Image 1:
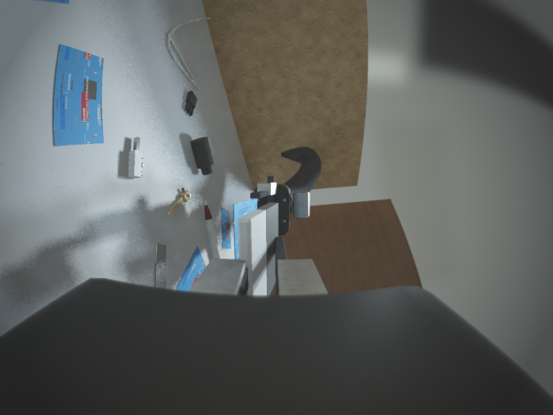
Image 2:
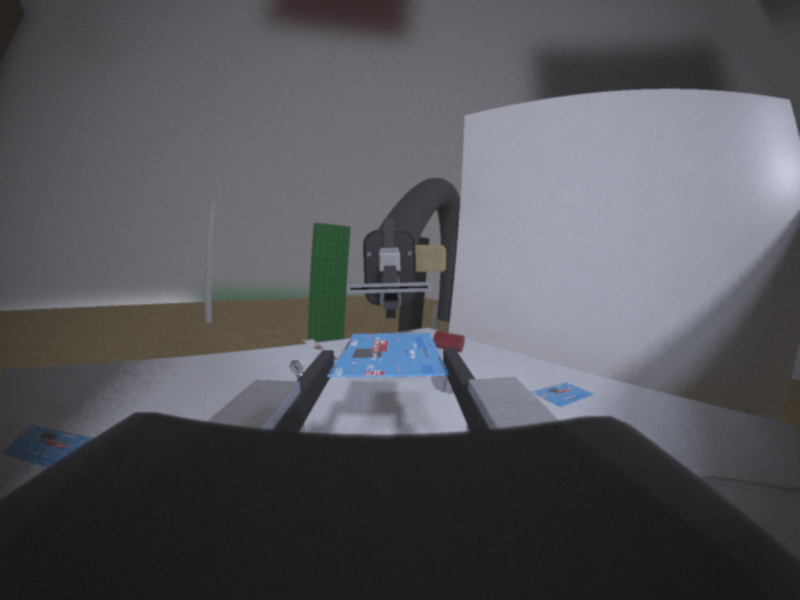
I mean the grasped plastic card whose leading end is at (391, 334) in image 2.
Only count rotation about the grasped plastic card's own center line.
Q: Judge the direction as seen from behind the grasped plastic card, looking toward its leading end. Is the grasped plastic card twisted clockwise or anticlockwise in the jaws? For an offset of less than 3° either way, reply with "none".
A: none
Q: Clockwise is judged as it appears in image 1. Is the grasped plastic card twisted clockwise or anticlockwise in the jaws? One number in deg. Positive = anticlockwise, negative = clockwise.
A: 0
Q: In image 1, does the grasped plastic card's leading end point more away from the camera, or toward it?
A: Toward
